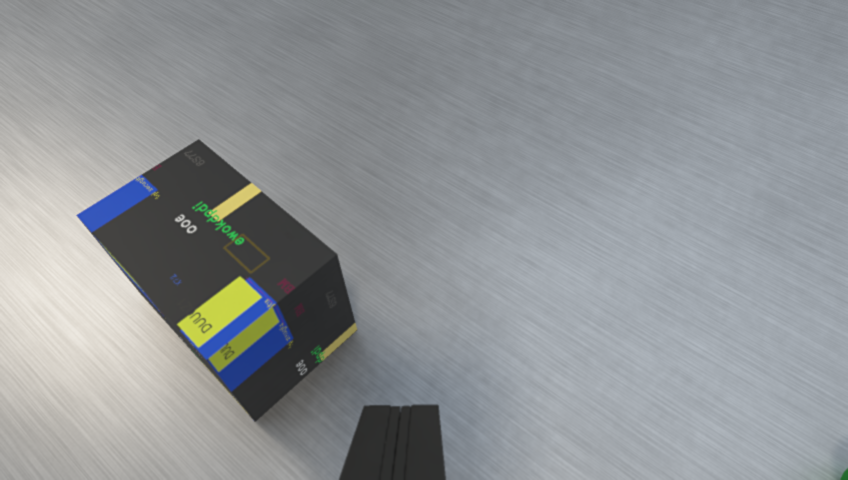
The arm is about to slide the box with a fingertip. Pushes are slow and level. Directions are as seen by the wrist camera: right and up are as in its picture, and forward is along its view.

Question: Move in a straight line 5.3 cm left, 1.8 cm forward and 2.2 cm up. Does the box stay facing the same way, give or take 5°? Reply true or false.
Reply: false

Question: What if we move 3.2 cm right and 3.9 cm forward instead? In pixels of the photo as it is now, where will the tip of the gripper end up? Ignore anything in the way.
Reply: (507, 395)

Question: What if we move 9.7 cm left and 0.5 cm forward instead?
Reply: (24, 430)
